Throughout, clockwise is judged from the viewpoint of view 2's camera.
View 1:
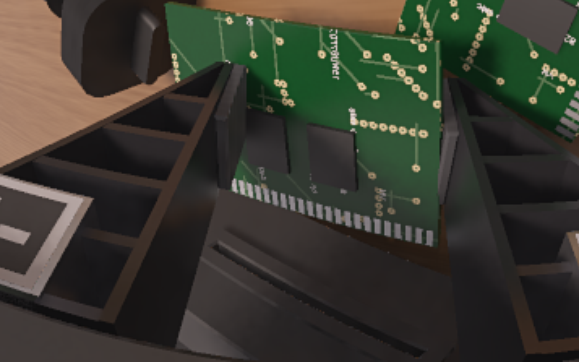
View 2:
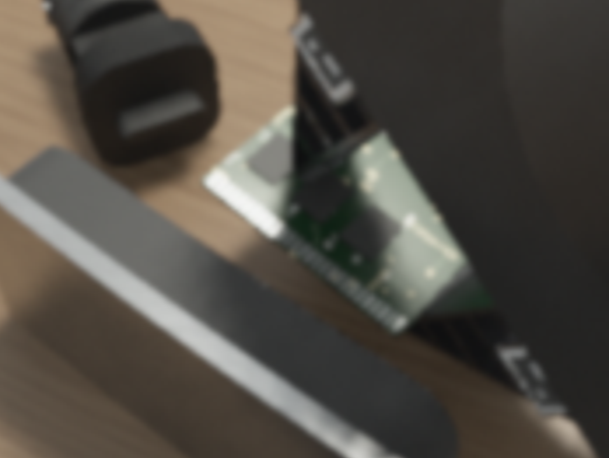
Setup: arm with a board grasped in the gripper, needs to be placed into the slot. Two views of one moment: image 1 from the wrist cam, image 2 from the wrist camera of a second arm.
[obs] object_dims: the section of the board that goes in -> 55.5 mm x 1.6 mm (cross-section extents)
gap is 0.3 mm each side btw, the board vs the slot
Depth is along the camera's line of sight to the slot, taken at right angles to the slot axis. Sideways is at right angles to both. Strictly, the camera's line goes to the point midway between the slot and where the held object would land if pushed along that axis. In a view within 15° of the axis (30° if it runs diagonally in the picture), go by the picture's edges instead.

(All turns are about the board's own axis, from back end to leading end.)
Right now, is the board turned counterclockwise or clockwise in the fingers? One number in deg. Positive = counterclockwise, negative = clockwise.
26
